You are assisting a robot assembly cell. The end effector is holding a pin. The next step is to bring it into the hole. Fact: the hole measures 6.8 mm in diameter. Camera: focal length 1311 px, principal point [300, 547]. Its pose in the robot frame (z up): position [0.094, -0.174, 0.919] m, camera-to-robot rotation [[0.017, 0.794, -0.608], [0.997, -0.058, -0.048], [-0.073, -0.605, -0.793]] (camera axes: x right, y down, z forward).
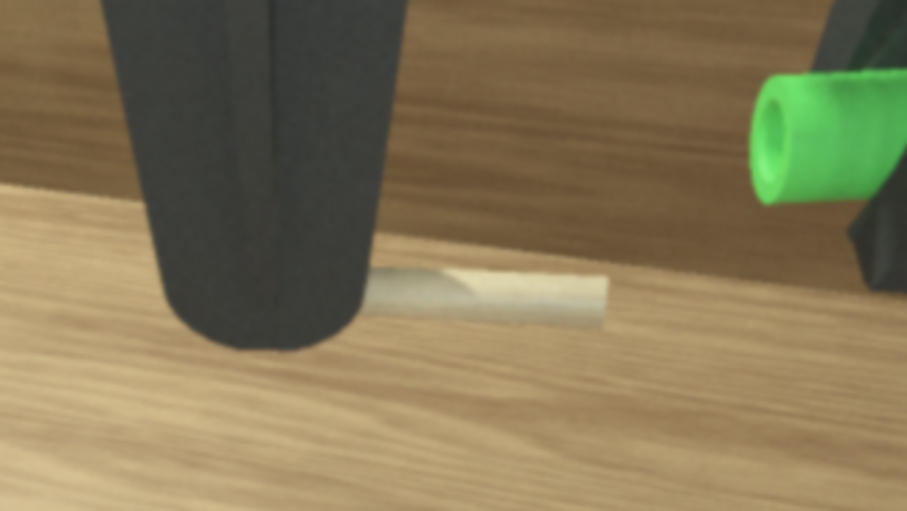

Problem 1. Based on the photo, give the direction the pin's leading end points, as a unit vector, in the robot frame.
[0.18, 0.98, 0.01]

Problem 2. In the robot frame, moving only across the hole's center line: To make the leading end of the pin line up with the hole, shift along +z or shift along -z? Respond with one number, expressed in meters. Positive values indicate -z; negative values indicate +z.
-0.0246

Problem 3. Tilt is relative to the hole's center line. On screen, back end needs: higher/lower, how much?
Lower, 5°

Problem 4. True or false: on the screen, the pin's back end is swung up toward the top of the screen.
True

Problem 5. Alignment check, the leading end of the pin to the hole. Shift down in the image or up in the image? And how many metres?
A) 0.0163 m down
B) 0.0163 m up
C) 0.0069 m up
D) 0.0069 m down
B

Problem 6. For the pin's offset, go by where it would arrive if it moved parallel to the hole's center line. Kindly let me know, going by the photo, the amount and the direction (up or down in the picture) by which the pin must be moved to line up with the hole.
Up, 16.3 mm

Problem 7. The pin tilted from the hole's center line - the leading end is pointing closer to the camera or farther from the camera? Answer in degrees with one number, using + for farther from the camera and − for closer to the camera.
-10

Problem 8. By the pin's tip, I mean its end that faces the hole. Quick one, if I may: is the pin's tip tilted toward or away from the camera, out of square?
Toward

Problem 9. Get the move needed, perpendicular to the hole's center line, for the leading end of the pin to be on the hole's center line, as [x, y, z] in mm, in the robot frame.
[4.1, 0.7, 24.6]

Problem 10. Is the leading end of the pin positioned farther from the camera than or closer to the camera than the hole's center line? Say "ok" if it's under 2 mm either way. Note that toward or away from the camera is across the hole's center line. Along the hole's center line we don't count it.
farther

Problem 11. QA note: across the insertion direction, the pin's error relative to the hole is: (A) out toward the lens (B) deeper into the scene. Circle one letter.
B

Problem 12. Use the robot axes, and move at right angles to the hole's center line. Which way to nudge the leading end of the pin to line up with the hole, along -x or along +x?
+x
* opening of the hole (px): [770, 140]
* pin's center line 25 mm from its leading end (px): [392, 292]
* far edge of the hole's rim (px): [759, 143]
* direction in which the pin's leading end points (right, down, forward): [0.98, 0.08, -0.17]
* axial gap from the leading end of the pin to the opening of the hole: 0.0124 m
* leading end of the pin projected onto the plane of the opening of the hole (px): [711, 298]
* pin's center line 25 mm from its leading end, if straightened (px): [391, 312]
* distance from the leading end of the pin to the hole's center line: 0.0250 m
